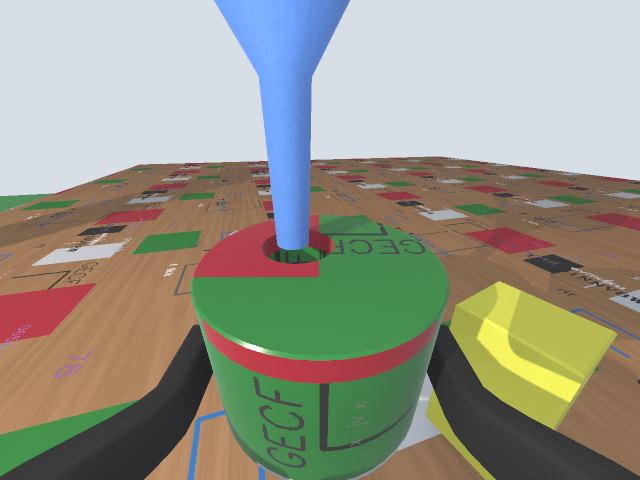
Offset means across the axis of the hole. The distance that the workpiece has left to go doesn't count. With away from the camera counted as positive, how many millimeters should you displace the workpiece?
-1 mm

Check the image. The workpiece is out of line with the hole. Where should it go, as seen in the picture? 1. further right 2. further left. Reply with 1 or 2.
1

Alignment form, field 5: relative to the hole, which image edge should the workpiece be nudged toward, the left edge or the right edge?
Right edge
